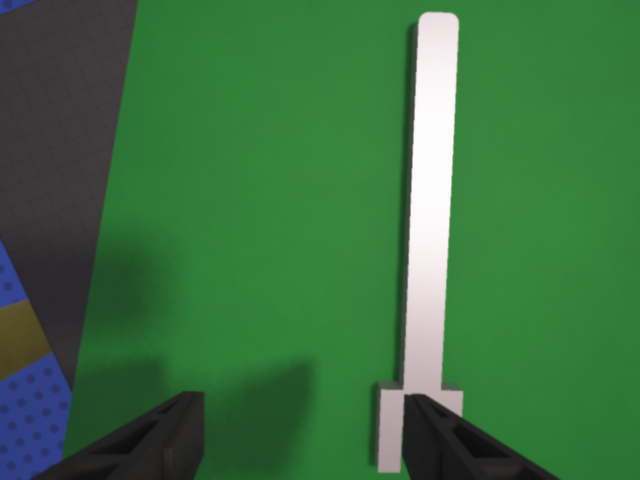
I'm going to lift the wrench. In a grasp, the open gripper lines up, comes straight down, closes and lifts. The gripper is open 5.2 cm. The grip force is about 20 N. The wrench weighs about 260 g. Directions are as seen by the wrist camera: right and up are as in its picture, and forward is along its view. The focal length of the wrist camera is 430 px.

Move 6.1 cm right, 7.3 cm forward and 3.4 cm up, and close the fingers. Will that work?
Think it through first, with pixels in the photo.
Open fingertips: (390, 271) and (509, 273)
Their height above the table: 0.5 cm
Way in: clear.
The fingers overlap it by 0.5 cm from their tips.
Width at the pads: 1.5 cm
Once gripped, the pads press on it head-on.
Weight: about 260 g
Center of mass: (424, 271), 0.0 cm horizontally from the middle of where it's gripped
The pads can hold that.
Answer: Yes

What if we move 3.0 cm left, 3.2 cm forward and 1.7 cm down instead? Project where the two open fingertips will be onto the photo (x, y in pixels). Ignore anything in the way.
(142, 434) and (297, 435)

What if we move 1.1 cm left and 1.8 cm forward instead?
(186, 397) and (356, 399)

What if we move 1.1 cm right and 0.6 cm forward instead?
(249, 412) and (436, 414)

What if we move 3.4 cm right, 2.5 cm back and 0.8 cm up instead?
(336, 433) and (586, 435)

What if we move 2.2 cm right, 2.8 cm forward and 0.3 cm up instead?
(296, 378) and (453, 380)

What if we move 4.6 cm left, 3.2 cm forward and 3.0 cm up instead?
(95, 292) and (249, 295)

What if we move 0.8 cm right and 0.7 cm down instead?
(234, 449) and (431, 451)
